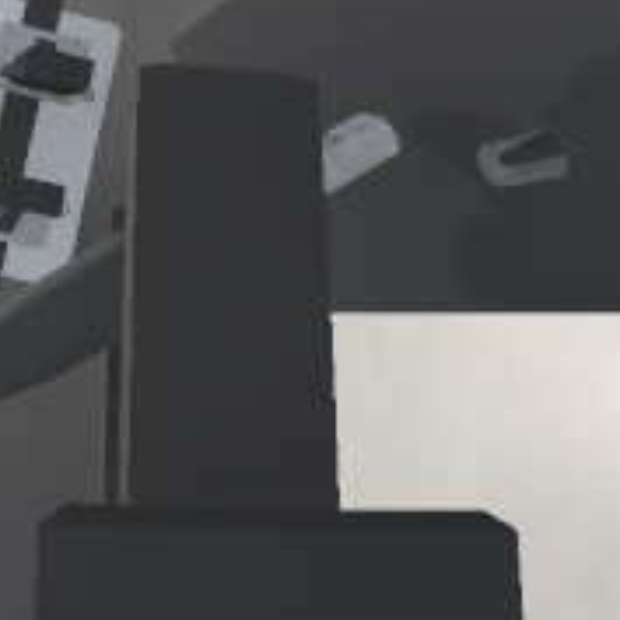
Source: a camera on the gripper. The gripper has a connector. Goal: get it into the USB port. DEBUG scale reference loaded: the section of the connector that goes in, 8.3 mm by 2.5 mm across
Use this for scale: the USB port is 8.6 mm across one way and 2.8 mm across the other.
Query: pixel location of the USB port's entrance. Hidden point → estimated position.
(520, 160)

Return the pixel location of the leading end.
(381, 130)

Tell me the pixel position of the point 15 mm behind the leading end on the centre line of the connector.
(178, 249)

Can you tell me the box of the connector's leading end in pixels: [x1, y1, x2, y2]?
[362, 111, 402, 150]

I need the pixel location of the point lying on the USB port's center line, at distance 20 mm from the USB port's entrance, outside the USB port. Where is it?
(228, 313)

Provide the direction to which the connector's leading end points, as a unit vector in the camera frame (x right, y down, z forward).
[0.86, -0.51, -0.03]

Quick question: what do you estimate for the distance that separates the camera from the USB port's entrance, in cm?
6.6 cm

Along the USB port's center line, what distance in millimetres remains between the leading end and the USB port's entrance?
3 mm

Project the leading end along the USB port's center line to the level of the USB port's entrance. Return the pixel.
(415, 113)

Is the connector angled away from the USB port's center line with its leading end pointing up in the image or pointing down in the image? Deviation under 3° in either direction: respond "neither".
Up

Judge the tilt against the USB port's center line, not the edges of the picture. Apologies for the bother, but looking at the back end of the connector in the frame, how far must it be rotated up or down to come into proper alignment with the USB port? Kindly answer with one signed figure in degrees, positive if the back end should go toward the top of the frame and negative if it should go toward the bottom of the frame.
+4°

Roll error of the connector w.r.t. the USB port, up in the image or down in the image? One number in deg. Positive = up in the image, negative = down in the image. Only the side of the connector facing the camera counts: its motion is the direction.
-4

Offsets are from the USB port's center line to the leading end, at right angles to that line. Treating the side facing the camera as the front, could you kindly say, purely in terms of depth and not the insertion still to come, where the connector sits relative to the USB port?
Behind it

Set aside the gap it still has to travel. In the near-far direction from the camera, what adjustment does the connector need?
Move it nearer the camera.

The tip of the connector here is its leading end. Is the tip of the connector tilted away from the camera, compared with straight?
No

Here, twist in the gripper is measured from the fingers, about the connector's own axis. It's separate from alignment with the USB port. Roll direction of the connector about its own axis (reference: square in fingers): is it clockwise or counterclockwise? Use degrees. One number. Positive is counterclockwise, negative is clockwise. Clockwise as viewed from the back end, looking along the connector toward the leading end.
-27

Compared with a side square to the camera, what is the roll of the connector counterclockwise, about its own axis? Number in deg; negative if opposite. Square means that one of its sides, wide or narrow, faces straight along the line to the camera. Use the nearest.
-9

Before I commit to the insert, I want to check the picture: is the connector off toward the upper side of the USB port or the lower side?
It's off toward the upper side in the picture.
